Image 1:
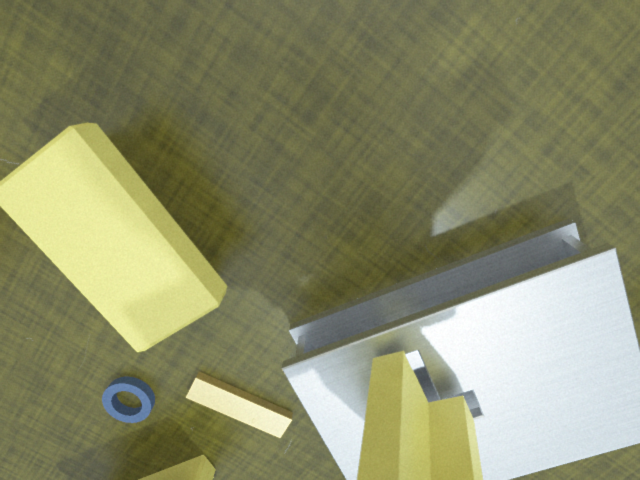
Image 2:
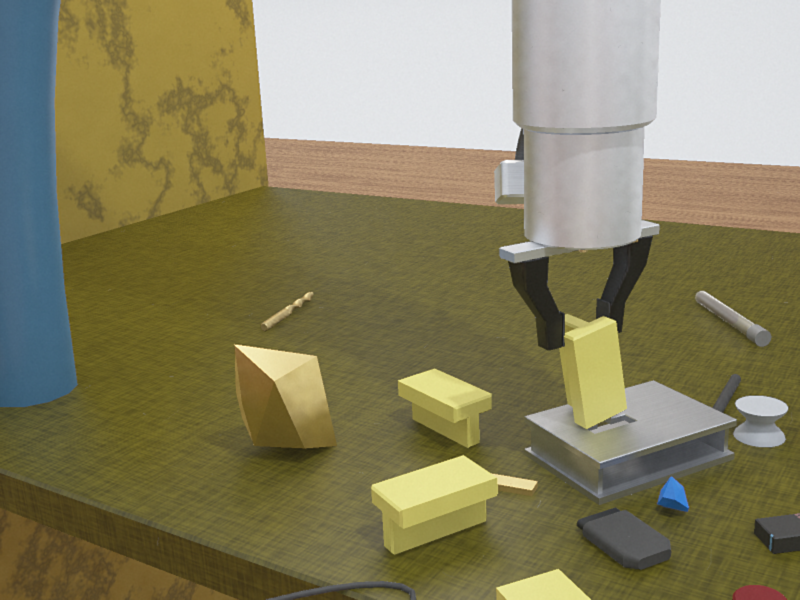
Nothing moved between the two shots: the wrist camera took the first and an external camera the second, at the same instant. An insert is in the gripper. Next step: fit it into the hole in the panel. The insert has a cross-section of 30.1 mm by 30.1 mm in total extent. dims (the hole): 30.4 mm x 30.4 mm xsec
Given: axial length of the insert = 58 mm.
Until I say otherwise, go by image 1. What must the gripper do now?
Swing the insert's back end 10° right, pivoting on its tip. Move the insert 3.3 mm right and 4.5 mm farther from the camera. Then slide it straight in.
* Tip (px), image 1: (407, 390)
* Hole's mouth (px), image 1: (419, 395)
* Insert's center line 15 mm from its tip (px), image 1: (406, 431)
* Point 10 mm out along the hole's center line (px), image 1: (425, 419)
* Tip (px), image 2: (590, 411)
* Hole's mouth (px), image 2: (599, 417)
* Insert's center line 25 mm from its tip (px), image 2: (584, 374)
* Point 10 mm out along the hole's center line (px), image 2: (599, 401)
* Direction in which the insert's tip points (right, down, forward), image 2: [0.20, 0.91, 0.37]
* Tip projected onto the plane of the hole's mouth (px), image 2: (590, 415)
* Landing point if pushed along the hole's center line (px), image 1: (406, 385)
